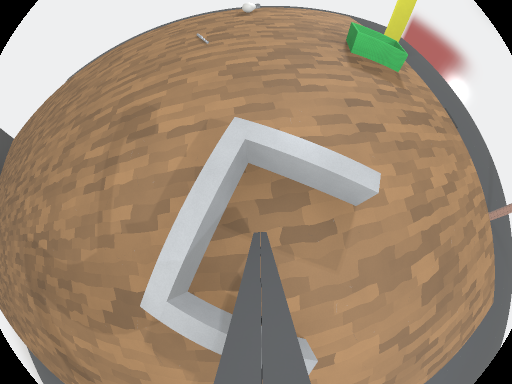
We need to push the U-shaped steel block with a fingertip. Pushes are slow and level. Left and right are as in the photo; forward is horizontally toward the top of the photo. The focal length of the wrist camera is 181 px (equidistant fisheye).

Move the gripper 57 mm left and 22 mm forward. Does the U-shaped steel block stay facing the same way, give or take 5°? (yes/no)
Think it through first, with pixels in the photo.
The push goes from (260, 240) to (174, 203).
In the photo, it goes mostly left.
The center of mass is at (244, 237).
The push's line passes through the center of mass.
Pushing left, through the center of mass, slides it with almost no turn.
Answer: yes
